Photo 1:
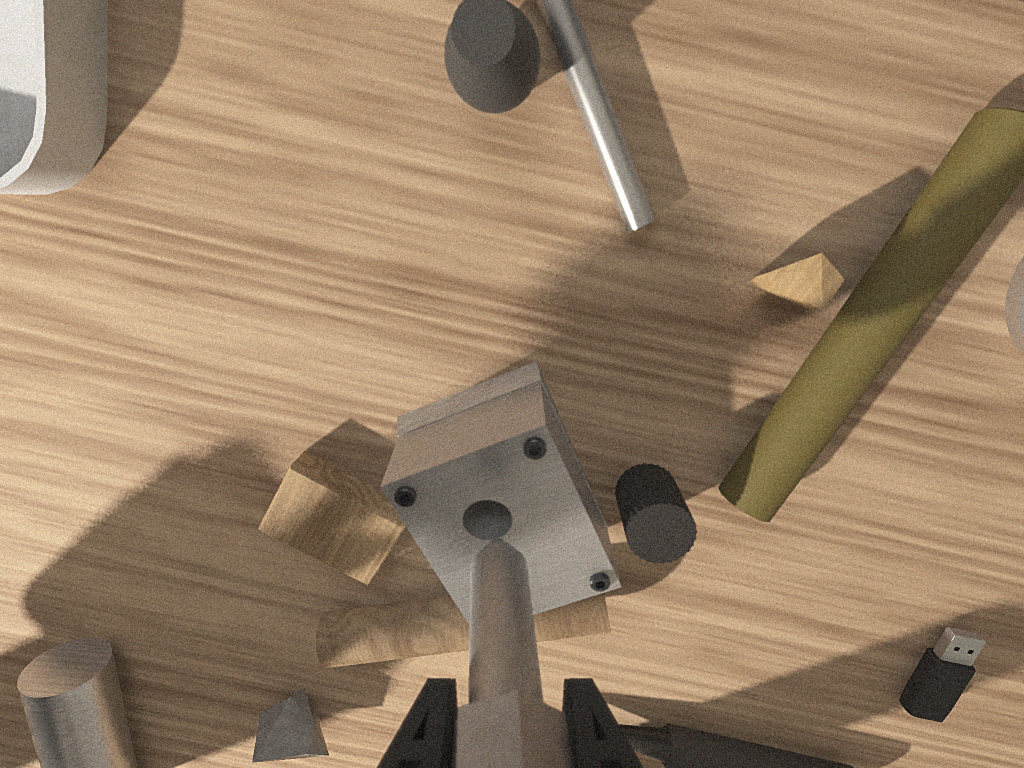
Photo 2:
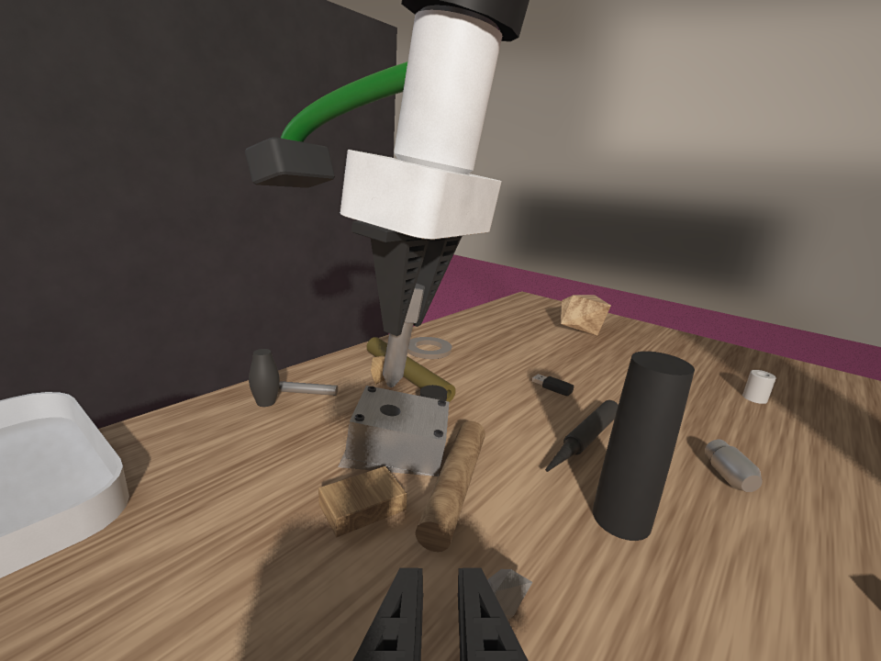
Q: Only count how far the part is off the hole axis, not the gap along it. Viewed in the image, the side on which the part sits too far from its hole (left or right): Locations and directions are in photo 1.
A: Right
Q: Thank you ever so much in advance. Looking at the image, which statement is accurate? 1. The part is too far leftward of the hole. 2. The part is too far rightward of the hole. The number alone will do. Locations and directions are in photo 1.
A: 2
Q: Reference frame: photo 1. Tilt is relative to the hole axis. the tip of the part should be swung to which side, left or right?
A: right
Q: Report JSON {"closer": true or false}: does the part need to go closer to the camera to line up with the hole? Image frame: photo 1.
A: {"closer": false}
